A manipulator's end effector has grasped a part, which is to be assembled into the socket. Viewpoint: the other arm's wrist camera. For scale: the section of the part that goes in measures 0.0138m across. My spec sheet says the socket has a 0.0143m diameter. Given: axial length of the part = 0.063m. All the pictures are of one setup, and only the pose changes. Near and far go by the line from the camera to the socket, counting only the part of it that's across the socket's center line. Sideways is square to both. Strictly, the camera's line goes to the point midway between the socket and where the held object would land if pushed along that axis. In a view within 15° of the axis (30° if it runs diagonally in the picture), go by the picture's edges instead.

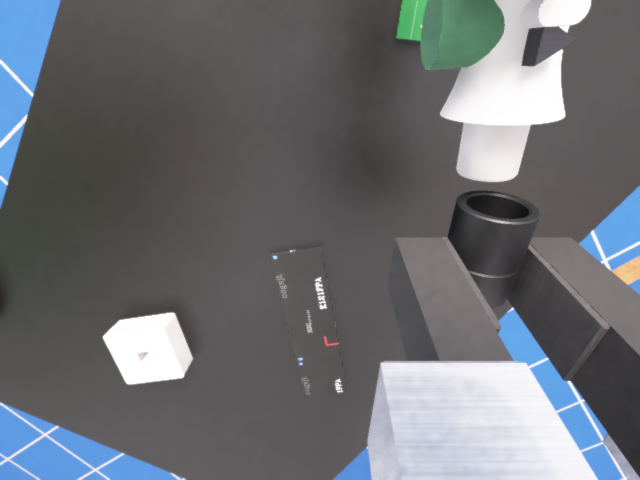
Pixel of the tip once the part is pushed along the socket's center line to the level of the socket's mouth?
(478, 197)

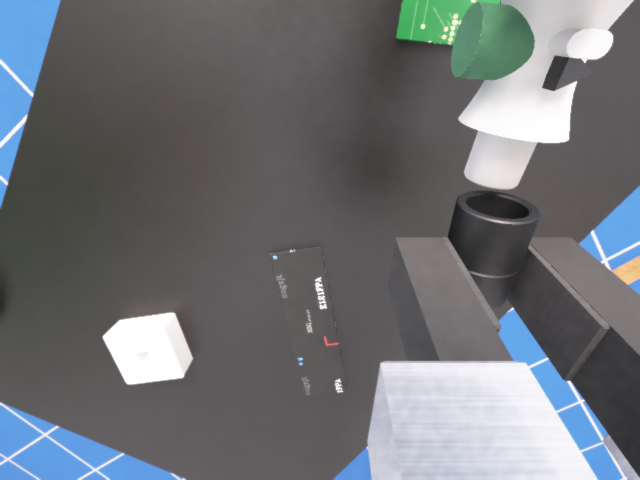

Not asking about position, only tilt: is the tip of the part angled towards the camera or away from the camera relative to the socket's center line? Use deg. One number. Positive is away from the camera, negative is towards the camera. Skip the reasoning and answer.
0

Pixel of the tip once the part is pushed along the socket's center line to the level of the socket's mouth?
(486, 188)

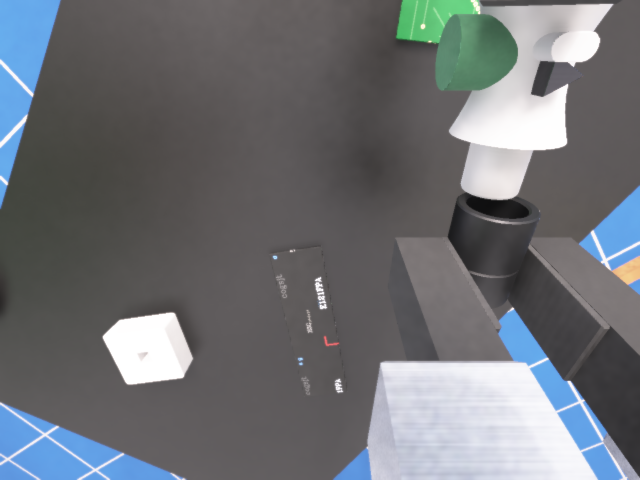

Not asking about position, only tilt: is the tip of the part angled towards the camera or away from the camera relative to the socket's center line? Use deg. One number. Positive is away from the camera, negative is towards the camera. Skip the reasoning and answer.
0

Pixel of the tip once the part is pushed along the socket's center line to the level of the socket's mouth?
(486, 195)

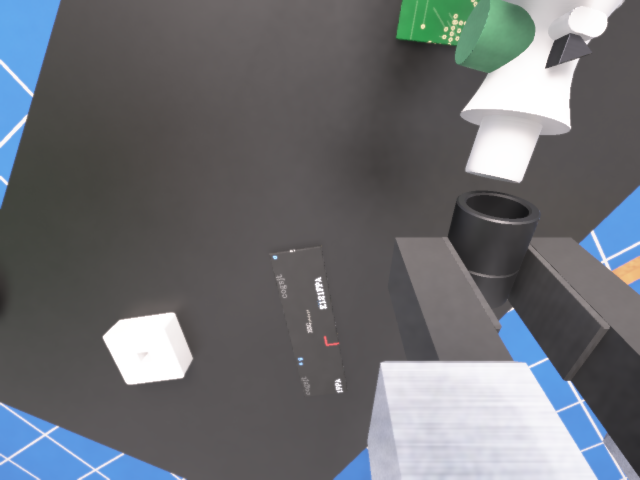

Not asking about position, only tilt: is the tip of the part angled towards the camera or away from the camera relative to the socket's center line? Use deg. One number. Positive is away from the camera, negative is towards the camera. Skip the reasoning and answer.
-22

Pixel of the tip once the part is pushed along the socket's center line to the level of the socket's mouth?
(487, 192)

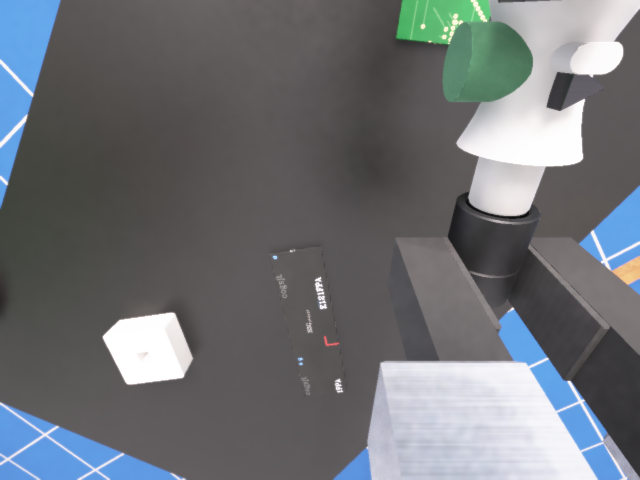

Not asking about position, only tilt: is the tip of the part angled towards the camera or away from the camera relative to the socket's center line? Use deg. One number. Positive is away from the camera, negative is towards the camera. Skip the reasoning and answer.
0

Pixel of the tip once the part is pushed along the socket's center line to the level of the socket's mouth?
(497, 204)

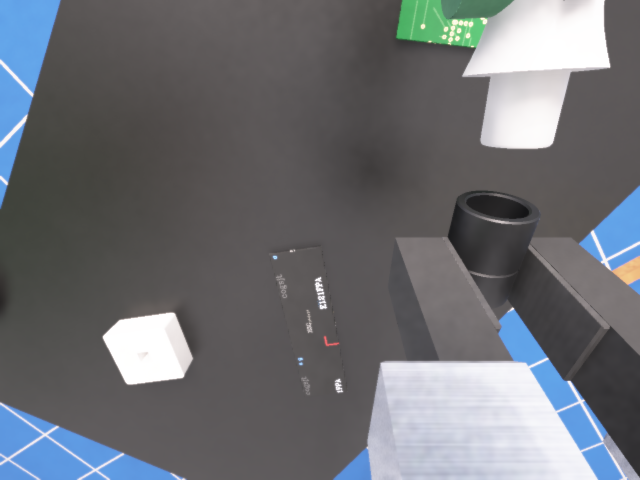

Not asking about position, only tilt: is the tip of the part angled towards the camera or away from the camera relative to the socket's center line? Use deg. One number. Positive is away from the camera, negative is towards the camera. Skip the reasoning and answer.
-5

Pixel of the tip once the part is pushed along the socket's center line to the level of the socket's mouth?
(494, 207)

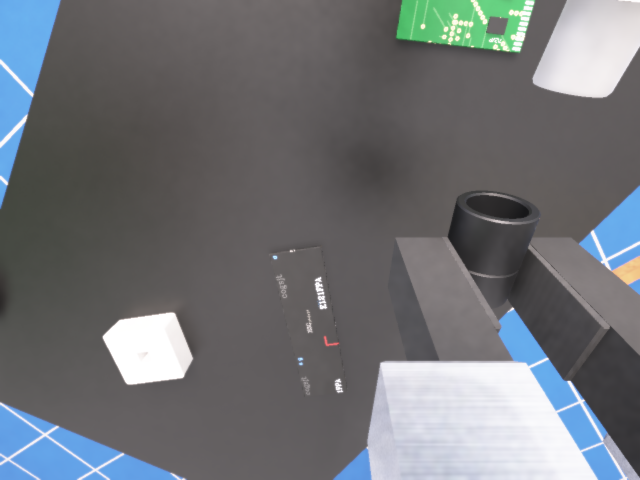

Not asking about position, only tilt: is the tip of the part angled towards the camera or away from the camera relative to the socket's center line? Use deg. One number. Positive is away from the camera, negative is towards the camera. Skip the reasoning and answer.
+4

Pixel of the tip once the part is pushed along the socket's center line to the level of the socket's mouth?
(524, 208)

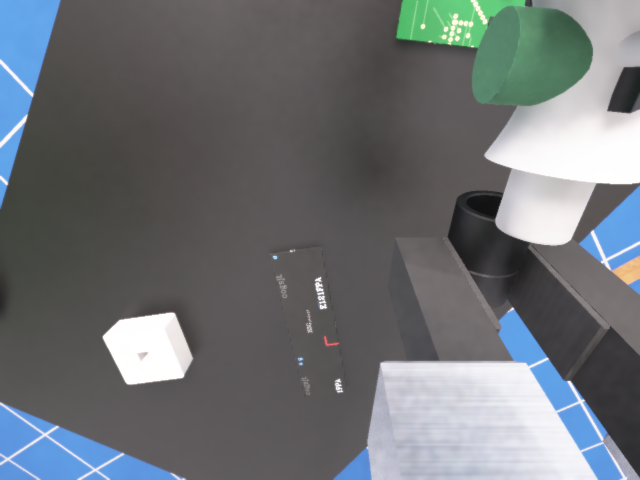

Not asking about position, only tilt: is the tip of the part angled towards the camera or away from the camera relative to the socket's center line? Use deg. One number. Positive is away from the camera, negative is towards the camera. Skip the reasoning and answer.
-6

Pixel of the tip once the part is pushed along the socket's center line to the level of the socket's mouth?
(529, 234)
